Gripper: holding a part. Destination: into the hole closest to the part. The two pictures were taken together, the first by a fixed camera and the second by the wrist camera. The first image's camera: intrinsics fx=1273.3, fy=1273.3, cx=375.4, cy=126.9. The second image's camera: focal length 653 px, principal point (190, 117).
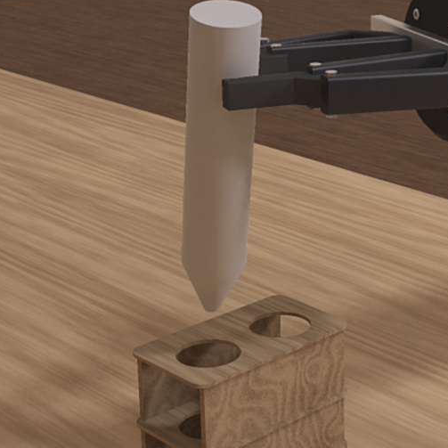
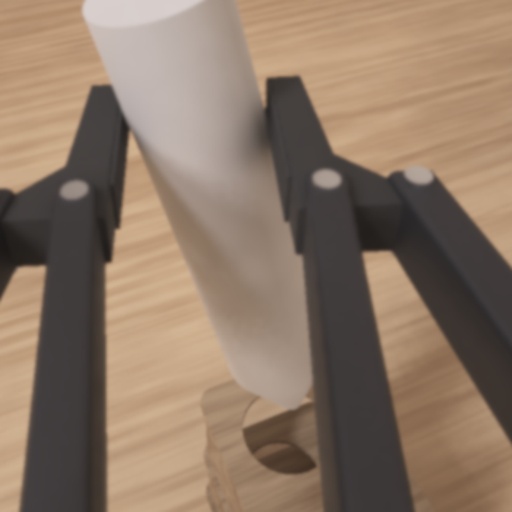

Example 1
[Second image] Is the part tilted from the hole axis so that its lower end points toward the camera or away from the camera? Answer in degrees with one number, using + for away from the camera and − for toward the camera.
3

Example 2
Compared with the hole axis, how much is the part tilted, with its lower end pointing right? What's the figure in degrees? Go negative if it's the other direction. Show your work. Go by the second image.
Lower end at (291, 398)
50 mm back along its center line: (257, 295)
If it were straight, that would be at (300, 291)
The difference has a component of 42.6 px left
At about 3.85 px/mm, that's 42.6 / 3.85 = 11.1 mm
Its top leans asin(11.1 / 50) = 13° that way, so its lower end points right
Final answer: 13

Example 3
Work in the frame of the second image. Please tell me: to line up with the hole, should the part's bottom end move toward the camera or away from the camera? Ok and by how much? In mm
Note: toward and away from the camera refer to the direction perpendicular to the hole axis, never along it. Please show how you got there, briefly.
The second image: lower end at (291, 398), hole at (286, 429)
The first image: lower end at (211, 307), hole at (208, 353)
Let g be the gap along the axis, d the offset away from the second image's camera, and s the offset to the right in the second image
s ≈ 0.6 mm
In the second image it looks 8.6 mm out along the axis: 0.49 g + 0.87 d = 8.6
In the first image it looks 19.8 mm out along the axis: 0.9 g - 0.04 d + 0.42 s = 19.8
Solving: g = 21.6 mm, d = -2.3 mm
Final answer: Away, 2.3 mm

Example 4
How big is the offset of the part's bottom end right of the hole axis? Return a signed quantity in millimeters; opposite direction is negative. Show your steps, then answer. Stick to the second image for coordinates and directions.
Lower end at (291, 398), hole at (286, 429)
Gap along the axis ≈ 21.5 mm
Pushed straight in, it lands at (288, 435)
Its miss has a component of 1.9 px right
Scale that way ≈ 3.12 px/mm
Offset = 1.9 / 3.12 = 0.6 mm
Final answer: 0.6
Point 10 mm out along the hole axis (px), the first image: (207, 332)
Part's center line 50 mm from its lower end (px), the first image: (216, 211)
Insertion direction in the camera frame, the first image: [0.00, 0.96, 0.27]
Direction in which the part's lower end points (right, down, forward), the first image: [-0.10, 0.88, 0.46]
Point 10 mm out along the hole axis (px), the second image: (288, 412)
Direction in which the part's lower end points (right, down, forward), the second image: [0.27, 0.78, 0.56]
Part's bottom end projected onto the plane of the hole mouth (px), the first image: (213, 352)

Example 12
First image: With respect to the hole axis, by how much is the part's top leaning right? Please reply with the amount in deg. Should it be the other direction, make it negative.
4

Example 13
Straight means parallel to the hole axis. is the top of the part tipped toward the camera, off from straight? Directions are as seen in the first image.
yes

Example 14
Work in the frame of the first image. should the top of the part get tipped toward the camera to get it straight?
no
